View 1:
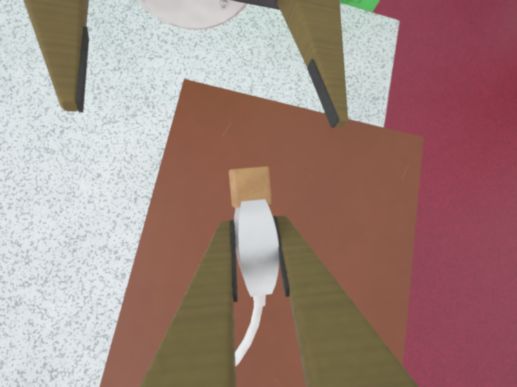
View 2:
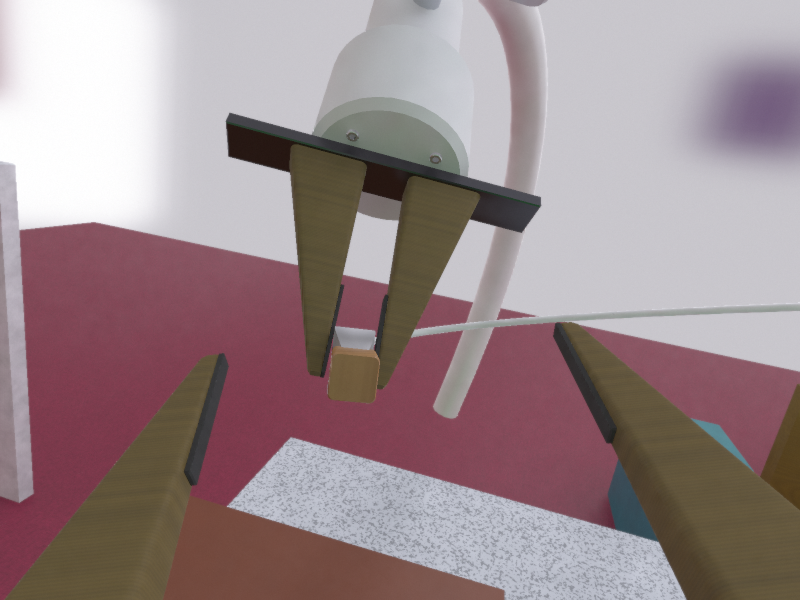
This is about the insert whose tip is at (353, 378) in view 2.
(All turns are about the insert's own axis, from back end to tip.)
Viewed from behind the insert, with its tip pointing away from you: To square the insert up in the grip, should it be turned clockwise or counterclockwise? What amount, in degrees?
6.2 deg counterclockwise
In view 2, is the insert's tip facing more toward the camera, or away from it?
toward
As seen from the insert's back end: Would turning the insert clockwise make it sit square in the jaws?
no
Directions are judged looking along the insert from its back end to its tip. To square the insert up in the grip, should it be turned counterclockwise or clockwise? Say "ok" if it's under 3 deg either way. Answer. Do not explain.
counterclockwise
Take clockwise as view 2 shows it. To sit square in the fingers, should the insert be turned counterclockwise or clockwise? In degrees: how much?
6.2 deg clockwise
